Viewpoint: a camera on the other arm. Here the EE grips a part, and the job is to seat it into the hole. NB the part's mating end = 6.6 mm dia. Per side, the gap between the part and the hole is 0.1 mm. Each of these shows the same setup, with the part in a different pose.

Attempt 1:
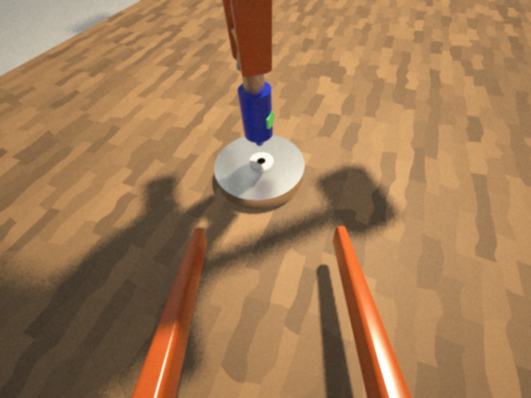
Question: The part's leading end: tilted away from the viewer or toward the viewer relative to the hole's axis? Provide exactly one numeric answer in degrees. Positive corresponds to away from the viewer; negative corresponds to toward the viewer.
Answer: 0.0
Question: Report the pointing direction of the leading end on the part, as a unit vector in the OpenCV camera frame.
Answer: [0.03, 0.59, 0.80]

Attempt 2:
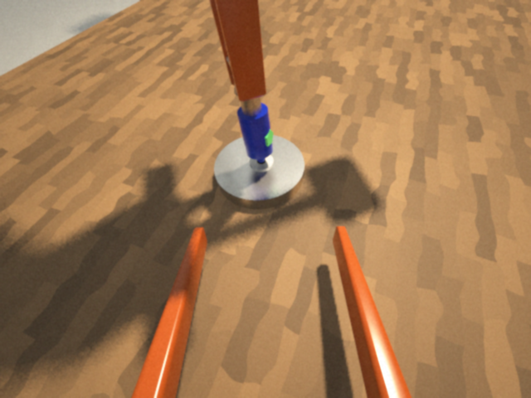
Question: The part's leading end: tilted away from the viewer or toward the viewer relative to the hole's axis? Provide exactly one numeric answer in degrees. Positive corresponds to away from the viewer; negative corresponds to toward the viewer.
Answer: -3.3
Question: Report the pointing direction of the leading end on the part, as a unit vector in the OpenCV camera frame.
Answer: [0.10, 0.63, 0.77]

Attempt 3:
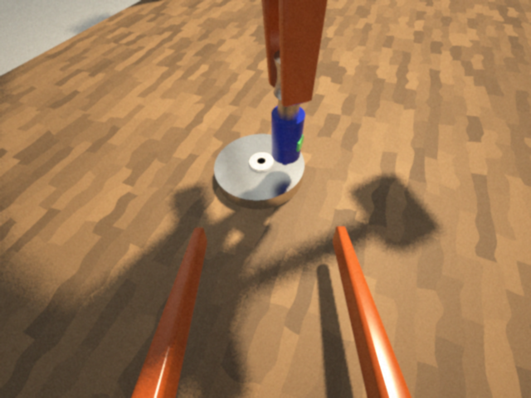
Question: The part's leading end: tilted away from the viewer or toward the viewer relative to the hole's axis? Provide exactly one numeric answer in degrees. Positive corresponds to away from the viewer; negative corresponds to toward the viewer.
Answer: +2.0
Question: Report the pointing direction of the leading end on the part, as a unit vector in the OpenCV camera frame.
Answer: [0.00, 0.57, 0.82]

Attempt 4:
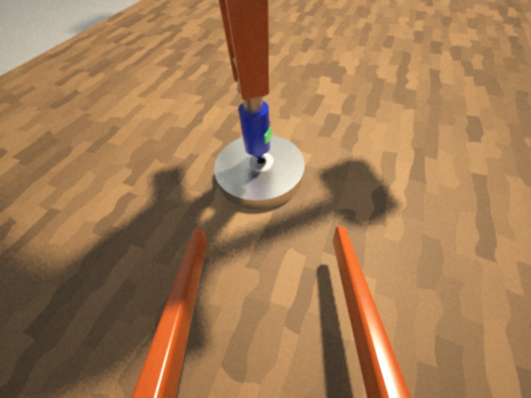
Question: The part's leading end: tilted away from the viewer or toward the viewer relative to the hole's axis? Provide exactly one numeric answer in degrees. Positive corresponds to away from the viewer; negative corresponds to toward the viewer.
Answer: -0.4
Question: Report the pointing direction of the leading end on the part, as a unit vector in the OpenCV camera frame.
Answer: [0.03, 0.60, 0.80]

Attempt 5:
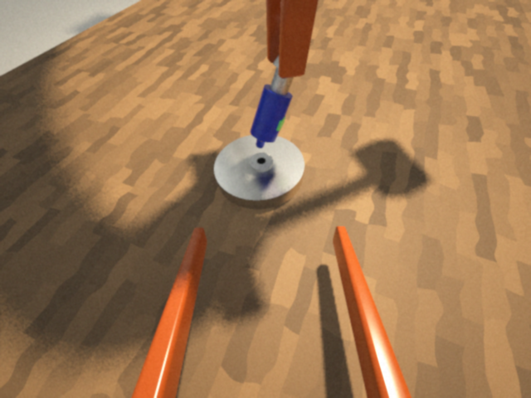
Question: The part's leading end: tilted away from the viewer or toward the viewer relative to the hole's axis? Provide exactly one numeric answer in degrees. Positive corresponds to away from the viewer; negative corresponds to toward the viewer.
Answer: -13.3
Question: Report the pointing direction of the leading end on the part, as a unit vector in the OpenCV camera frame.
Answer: [-0.33, 0.74, 0.59]
